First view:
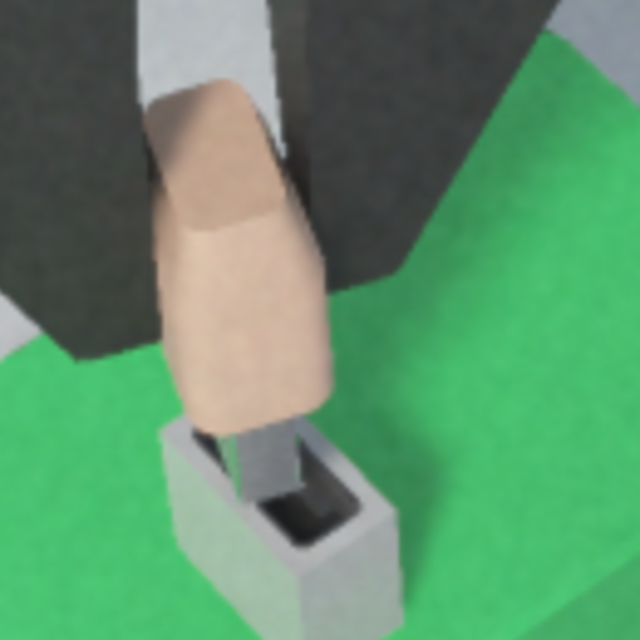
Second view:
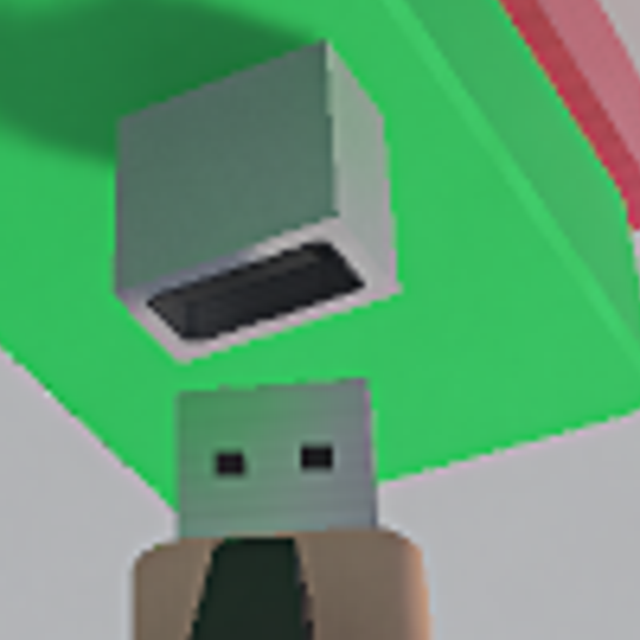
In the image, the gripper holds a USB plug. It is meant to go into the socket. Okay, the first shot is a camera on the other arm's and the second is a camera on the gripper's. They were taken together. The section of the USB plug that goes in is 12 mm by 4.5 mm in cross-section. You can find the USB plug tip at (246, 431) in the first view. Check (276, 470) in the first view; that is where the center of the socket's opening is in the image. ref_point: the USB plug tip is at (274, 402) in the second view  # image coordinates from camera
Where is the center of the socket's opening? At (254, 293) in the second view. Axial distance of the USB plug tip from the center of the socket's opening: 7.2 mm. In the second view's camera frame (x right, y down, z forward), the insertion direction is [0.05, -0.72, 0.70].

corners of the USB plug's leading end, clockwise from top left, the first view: (191, 373), (252, 355), (303, 489), (240, 508)
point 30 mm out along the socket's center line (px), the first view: (247, 215)
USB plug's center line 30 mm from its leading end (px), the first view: (214, 164)
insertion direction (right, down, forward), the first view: [0.14, 0.50, 0.86]
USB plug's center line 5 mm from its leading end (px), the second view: (277, 471)
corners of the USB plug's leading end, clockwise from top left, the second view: (174, 389), (367, 374), (374, 415), (186, 429)
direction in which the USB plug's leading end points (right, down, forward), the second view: [0.05, -0.72, 0.70]
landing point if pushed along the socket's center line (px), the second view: (271, 310)
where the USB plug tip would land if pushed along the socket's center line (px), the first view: (253, 487)
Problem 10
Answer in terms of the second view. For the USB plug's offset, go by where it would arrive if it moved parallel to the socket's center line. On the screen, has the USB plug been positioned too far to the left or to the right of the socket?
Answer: It has been positioned too far to the right.
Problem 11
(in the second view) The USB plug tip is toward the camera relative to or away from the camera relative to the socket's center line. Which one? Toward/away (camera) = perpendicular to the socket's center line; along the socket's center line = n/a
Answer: away
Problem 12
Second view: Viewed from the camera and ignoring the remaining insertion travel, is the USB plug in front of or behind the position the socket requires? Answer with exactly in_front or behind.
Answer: behind
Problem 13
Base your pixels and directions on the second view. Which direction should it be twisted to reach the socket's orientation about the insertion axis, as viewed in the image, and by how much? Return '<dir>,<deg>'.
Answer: counterclockwise,20.2
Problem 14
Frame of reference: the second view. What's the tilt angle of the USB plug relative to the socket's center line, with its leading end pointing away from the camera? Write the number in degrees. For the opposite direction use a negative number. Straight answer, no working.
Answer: 0.0
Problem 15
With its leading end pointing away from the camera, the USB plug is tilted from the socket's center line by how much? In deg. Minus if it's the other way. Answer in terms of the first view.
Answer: 0.0
